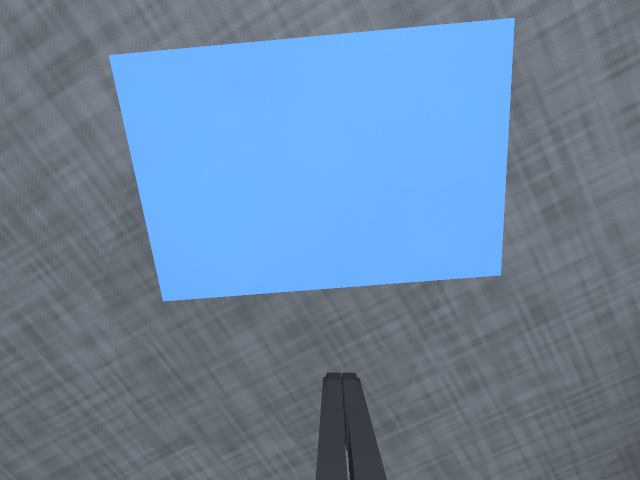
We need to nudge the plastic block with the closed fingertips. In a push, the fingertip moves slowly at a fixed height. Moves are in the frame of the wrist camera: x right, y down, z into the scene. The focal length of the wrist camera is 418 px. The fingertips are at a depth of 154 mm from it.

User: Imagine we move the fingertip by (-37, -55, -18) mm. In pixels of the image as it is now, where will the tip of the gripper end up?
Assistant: (230, 230)

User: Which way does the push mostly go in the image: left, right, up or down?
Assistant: up

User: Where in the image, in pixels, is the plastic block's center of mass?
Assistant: (320, 165)

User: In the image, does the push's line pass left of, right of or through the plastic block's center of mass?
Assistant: Left of it

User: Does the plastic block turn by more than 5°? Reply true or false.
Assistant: true
